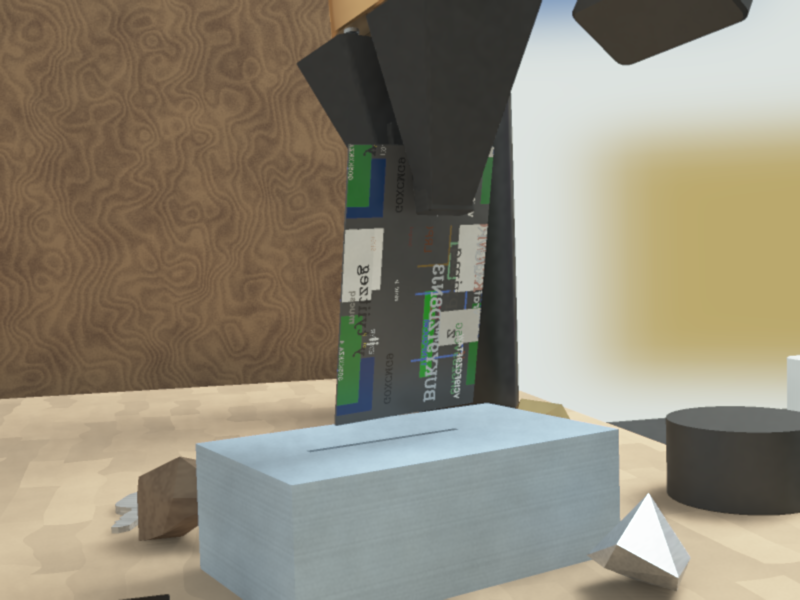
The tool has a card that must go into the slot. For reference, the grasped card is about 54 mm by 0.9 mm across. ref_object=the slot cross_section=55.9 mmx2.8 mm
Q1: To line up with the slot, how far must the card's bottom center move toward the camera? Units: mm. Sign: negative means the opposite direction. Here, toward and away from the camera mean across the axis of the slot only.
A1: 3.8

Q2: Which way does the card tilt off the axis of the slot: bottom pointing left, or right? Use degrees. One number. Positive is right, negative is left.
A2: -5

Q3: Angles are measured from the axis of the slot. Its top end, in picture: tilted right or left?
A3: right

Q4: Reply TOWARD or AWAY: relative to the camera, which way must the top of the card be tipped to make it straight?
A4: AWAY

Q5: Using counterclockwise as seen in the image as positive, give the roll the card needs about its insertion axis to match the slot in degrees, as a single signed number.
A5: -2

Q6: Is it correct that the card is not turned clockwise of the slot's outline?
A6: Yes

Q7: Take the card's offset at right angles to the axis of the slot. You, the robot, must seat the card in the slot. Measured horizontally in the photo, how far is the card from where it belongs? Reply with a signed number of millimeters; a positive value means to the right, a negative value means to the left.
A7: +6.9 mm

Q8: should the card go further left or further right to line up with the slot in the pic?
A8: further left
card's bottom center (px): (406, 413)
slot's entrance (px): (386, 439)
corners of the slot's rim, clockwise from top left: (305, 450), (454, 428), (459, 429), (310, 452)
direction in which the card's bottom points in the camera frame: [-0.06, 0.97, 0.22]
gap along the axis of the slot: 7.6 mm
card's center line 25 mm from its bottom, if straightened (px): (404, 336)
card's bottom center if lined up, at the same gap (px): (385, 416)
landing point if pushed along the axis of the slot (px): (407, 436)
